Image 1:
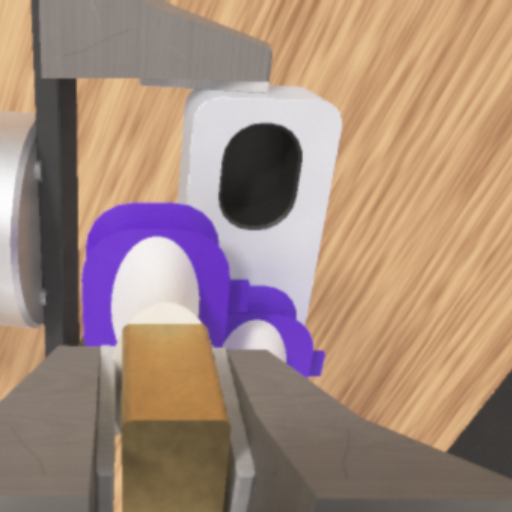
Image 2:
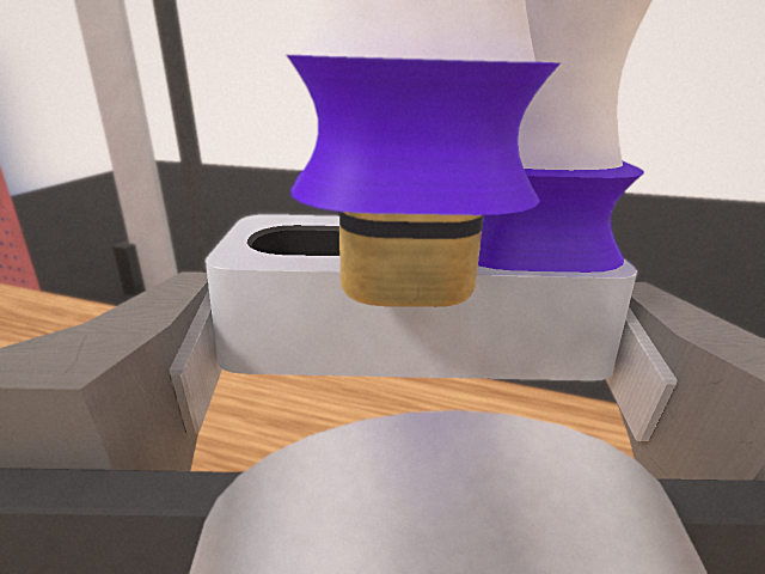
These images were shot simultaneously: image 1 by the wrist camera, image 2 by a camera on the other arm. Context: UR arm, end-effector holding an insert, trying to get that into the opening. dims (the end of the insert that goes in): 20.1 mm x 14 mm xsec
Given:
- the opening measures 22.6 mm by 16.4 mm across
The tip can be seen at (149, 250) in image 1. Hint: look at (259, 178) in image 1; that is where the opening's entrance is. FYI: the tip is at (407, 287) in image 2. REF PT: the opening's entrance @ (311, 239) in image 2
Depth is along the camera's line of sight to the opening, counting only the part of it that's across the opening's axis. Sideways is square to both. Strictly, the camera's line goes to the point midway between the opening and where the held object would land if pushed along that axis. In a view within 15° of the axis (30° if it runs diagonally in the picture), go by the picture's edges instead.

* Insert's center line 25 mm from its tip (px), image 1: (153, 294)
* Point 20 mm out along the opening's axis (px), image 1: (278, 205)
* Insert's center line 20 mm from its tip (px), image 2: (414, 152)
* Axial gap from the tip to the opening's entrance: 1.0 mm
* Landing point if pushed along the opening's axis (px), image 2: (406, 293)
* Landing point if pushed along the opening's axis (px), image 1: (149, 248)

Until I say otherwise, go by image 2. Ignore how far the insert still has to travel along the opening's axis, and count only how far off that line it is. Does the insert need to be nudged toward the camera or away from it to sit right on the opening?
Away from it

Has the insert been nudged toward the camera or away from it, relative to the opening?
Toward it

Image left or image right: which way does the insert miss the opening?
Image right

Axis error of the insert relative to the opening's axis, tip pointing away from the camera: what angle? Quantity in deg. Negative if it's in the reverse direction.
0

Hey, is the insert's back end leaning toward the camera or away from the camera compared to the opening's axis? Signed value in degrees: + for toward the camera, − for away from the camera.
0

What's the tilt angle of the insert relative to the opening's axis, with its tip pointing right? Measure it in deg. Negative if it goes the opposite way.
0

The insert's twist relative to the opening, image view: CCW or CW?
CCW

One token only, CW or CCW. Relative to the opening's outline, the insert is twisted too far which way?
CCW

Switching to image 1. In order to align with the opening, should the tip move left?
No

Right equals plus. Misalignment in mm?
-29.1 mm
